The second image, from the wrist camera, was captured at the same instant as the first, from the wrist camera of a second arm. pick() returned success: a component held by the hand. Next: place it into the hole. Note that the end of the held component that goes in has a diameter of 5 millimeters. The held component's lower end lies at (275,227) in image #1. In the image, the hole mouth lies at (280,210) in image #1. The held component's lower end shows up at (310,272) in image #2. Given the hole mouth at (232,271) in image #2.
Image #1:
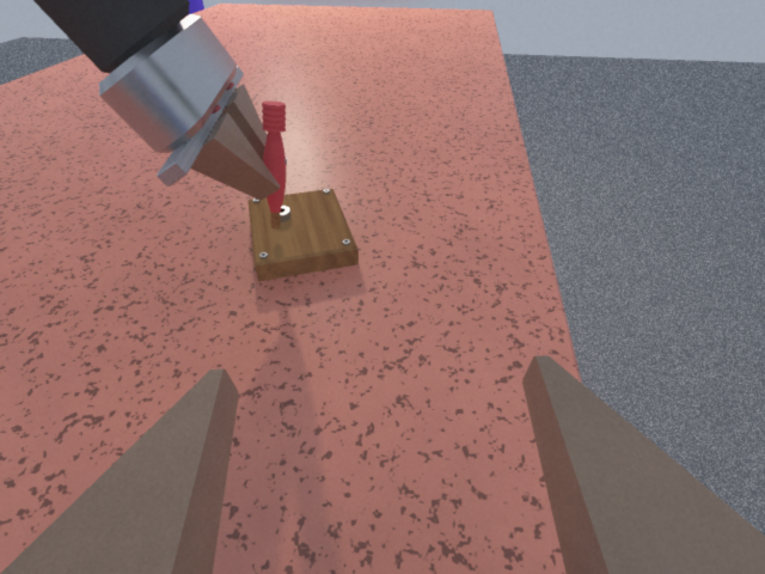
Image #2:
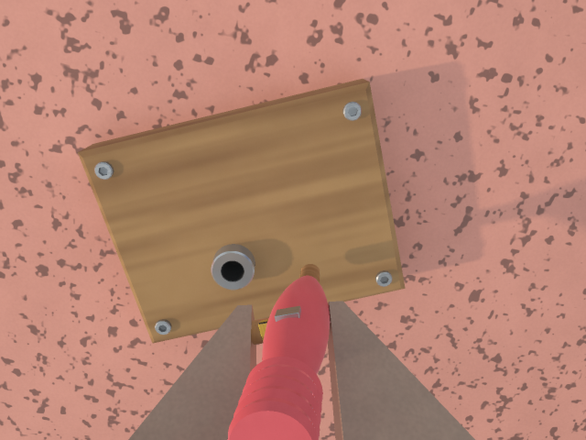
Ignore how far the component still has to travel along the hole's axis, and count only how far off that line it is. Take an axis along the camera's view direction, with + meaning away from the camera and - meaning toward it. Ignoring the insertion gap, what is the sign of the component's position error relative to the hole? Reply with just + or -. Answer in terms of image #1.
-
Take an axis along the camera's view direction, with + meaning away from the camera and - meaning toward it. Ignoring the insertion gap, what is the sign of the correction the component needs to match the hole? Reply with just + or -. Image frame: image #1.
+
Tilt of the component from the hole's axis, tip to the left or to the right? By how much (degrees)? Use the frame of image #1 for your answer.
8° left
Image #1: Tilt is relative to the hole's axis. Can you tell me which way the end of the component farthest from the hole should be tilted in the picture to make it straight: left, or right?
Left
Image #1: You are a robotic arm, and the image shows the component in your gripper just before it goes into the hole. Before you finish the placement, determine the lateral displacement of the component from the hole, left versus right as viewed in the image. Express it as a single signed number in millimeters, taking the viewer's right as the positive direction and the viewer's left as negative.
-4.6 mm
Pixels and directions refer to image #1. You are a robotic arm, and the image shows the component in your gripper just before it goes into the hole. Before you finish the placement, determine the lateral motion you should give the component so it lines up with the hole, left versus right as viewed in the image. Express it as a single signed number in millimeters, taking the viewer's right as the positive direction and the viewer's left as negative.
+4.6 mm
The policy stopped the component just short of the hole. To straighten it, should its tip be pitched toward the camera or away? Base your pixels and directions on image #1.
Its tip should be pitched away from the camera.
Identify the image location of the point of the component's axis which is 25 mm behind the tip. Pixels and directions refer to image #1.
(275,184)
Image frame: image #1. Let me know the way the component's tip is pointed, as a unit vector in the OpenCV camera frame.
[-0.11, 0.84, 0.53]
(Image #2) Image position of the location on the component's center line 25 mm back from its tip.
(301,312)
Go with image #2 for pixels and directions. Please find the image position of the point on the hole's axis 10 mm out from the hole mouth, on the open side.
(228,290)
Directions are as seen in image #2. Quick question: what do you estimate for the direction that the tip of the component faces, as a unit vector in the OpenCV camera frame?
[0.11, -0.22, 0.97]
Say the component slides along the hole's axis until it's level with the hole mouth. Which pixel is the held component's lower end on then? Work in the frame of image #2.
(310,271)
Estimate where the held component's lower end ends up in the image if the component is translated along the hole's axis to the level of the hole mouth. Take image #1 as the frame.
(275,228)
